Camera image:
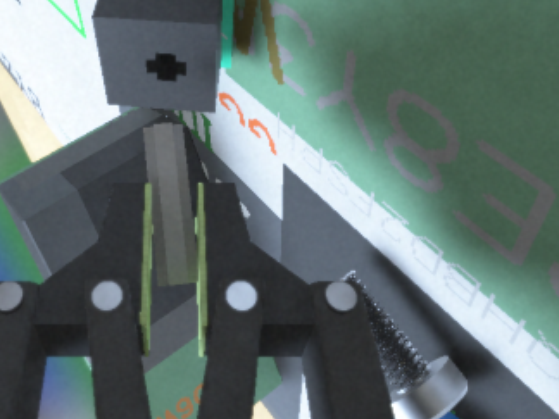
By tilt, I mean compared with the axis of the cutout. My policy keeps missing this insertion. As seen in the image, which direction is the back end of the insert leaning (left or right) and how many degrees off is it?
Right, 16 degrees
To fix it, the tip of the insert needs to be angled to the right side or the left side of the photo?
It needs to be angled to the right side.
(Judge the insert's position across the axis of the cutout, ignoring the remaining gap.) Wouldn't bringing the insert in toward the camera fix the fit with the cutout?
Yes
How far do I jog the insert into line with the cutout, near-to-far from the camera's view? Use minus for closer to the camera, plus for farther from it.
-7.5 mm
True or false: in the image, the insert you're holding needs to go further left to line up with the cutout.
True
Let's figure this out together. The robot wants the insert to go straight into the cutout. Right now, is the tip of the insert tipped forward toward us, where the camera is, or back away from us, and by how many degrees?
Forward toward us, 24 degrees.
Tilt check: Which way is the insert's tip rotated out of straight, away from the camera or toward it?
The tip is rotated 24° toward the camera.
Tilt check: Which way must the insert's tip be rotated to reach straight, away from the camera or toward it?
The tip must be rotated 24° away from the camera.
